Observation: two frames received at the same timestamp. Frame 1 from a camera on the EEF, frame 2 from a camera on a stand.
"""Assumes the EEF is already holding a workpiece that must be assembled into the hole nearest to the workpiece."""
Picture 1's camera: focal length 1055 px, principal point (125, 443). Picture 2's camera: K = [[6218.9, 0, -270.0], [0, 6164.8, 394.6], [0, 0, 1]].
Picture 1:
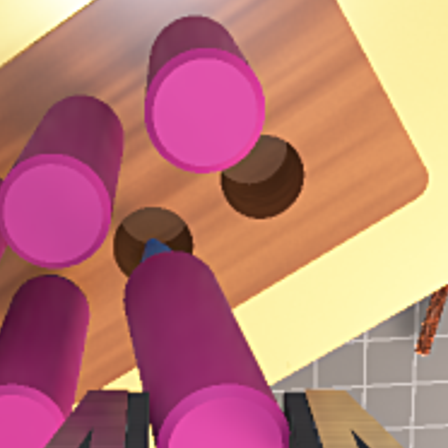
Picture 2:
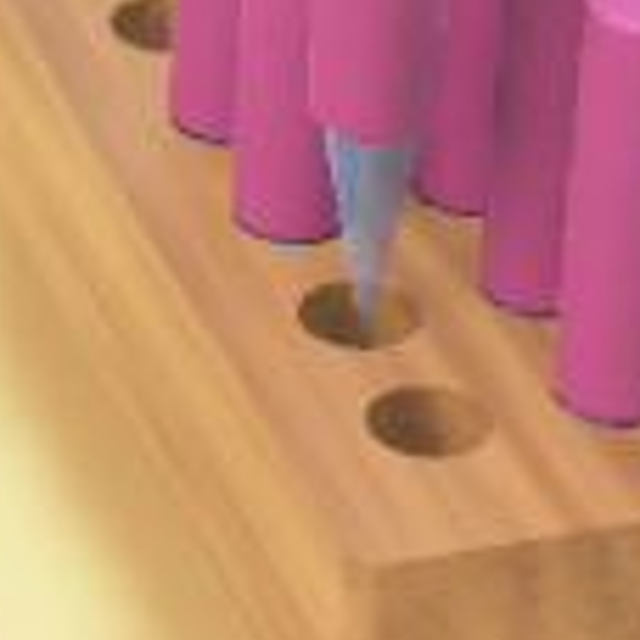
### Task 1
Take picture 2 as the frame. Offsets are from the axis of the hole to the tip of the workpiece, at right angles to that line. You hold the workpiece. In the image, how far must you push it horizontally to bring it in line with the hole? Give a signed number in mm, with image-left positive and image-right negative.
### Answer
+0.7 mm
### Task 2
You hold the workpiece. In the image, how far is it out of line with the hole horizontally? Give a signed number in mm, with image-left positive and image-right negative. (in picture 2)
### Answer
-0.7 mm
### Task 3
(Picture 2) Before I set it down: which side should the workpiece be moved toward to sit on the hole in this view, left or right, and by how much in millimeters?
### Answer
Left, 0.7 millimeters
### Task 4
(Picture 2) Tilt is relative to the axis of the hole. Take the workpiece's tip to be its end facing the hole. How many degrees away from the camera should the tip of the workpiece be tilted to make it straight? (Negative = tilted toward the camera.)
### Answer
-5.9°
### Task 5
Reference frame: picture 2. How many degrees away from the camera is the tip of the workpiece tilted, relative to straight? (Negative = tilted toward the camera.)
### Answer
5.9°
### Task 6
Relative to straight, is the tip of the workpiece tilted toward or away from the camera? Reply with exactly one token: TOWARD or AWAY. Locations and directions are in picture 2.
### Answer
AWAY
